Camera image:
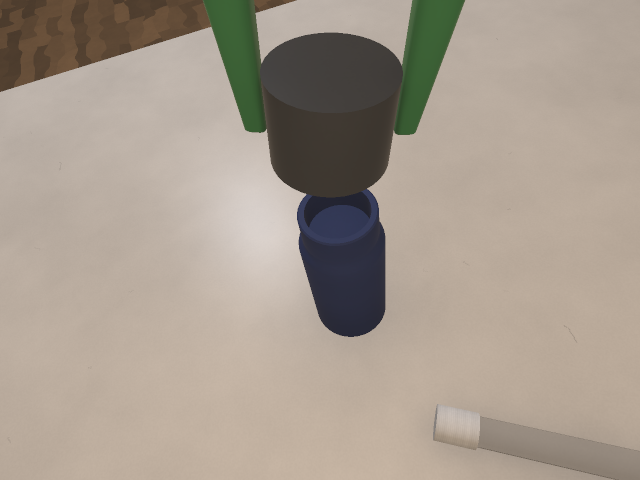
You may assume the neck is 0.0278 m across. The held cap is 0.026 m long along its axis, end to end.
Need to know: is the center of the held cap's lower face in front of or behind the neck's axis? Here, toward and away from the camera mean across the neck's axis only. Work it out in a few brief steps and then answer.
Lower end at (329, 154), neck at (337, 210)
Gap along the axis ≈ 27.6 mm
Pushed straight on, it lands at (338, 214)
Its miss has a component of 4.1 px toward the viewer
Scale that way ≈ 2.34 px/mm
Offset = 4.1 / 2.34 = 1.8 mm
Answer: in front
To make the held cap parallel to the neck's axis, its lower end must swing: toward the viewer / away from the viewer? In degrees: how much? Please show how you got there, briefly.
Lower end at (329, 154)
20 mm back along its center line: (330, 92)
If it were straight, that would be at (320, 95)
The difference has a component of 1.5 px away from the viewer
At about 2.55 px/mm, that's 1.5 / 2.55 = 0.6 mm
Its tail end leans asin(0.6 / 20) = 2° that way, so its lower end points toward the viewer
Answer: 2° away
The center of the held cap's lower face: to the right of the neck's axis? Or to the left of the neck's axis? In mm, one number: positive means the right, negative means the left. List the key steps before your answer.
Lower end at (329, 154), neck at (337, 210)
Gap along the axis ≈ 27.6 mm
Pushed straight on, it lands at (338, 214)
Its miss has a component of 0.4 px to the right
Scale that way ≈ 2.99 px/mm
Offset = 0.4 / 2.99 = 0.1 mm
Answer: +0.1
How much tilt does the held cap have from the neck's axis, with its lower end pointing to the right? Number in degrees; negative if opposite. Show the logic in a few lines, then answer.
Lower end at (329, 154)
20 mm back along its center line: (330, 92)
If it were straight, that would be at (320, 95)
The difference has a component of 10.2 px to the right
At about 4.09 px/mm, that's 10.2 / 4.09 = 2.5 mm
Its tail end leans asin(2.5 / 20) = 7° that way, so its lower end points to the left
Answer: -7
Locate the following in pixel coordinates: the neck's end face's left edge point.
(298, 216)
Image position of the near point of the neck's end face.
(342, 243)
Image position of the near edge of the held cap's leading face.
(336, 197)
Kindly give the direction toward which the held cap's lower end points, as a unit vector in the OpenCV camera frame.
[0.00, 0.60, 0.80]
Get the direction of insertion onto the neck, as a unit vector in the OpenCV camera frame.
[0.12, 0.57, 0.81]
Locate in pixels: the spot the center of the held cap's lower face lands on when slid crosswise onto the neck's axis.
(328, 150)
